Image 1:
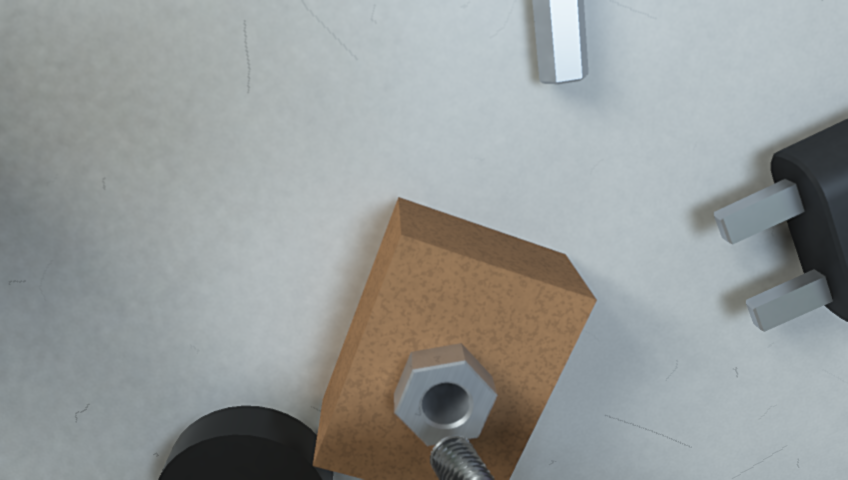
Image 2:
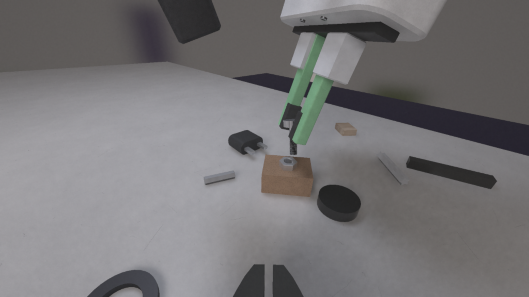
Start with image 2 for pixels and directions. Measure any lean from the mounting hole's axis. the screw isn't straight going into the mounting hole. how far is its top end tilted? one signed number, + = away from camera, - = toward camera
+14°
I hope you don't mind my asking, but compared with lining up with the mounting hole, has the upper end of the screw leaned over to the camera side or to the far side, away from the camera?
Far side
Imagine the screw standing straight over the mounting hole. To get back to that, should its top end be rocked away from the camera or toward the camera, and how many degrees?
Toward the camera, 14 degrees.
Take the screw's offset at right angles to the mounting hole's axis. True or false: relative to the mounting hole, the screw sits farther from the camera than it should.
True
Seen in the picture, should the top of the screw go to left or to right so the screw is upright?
right
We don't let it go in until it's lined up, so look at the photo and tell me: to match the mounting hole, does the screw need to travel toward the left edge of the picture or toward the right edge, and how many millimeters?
Toward the left edge, 4.5 mm
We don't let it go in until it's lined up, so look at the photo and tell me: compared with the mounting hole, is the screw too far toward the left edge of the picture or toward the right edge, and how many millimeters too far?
Toward the right edge, 4.5 mm
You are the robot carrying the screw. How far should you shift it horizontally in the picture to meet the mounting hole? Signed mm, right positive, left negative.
-4.5 mm
